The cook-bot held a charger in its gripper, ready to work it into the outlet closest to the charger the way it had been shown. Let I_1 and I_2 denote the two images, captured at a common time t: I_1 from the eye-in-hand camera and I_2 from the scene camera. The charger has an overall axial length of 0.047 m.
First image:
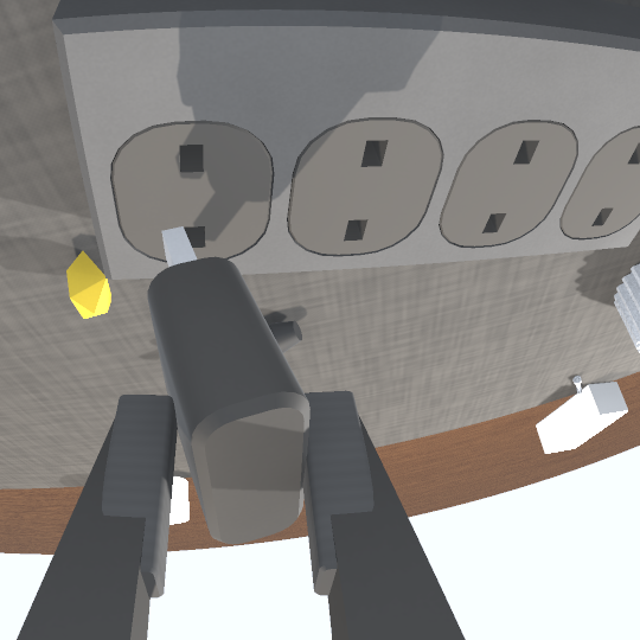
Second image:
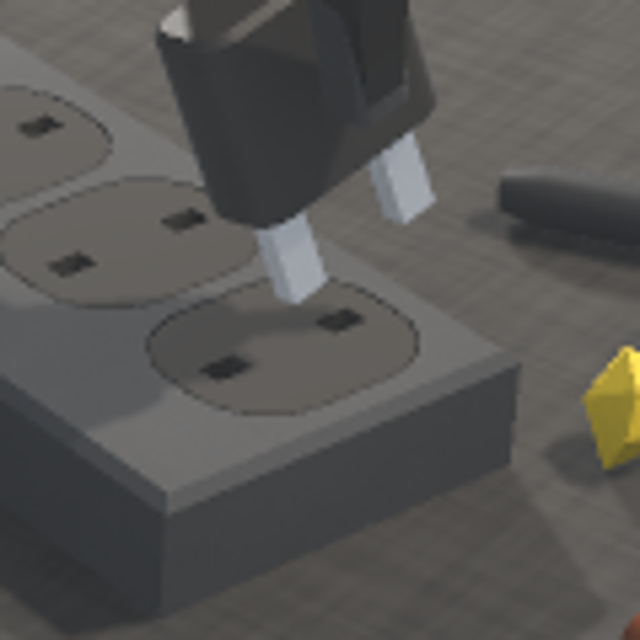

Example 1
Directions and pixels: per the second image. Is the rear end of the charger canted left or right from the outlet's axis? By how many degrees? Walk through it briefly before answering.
Tip at (357, 252)
30 mm back along its center line: (300, 78)
If it were straight, that would be at (372, 71)
The difference has a component of 71.3 px left
At about 7.18 px/mm, that's 71.3 / 7.18 = 9.9 mm
Its rear end leans asin(9.9 / 30) = 19° that way, so its tip points right
Answer: 19 degrees left

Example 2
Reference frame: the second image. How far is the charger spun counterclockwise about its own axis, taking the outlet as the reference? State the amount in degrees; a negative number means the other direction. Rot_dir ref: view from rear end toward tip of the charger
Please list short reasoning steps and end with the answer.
Across its tip, its midline runs from (287, 304) to (426, 201)
Matched to the outlet, that would run from (285, 303) to (428, 201)
So it's rolled about 2° counterclockwise
Answer: 2

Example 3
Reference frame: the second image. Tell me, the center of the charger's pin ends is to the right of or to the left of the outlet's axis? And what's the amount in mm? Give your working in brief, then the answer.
Tip at (357, 252), outlet at (283, 344)
Gap along the axis ≈ 13.7 mm
Pushed straight in, it lands at (350, 332)
Its miss has a component of 65.8 px right
Scale that way ≈ 6.93 px/mm
Offset = 65.8 / 6.93 = 9.5 mm
Answer: 9.5 mm right

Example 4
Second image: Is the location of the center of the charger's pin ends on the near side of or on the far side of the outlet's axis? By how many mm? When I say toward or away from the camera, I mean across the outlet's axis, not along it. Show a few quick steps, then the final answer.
The second image: tip at (357, 252), outlet at (283, 344)
The first image: tip at (180, 286), outlet at (193, 200)
Let g be the gap along the axis, d the offset away from the second image's camera, and s the offset to the right in the second image
s ≈ 9.5 mm
In the second image it looks 14.1 mm out along the axis: 0.84 g + 0.54 d = 14.1
In the first image it looks -3.1 mm across the axis (right is positive): 0.73 d - 0.69 s = -3.1
Solving: g = 13.7 mm, d = 4.7 mm
Answer: 4.7 mm to the far side
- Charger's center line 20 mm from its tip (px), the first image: (206, 356)
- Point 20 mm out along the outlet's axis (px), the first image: (196, 280)
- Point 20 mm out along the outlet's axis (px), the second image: (292, 227)
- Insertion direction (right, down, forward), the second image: [0.01, 0.82, 0.57]
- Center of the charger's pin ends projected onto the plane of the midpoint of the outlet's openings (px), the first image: (179, 235)

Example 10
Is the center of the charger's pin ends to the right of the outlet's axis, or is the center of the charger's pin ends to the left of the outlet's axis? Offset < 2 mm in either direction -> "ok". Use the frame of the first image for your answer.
Left

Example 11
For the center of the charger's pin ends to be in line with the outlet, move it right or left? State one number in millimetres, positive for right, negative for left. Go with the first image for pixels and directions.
2.9
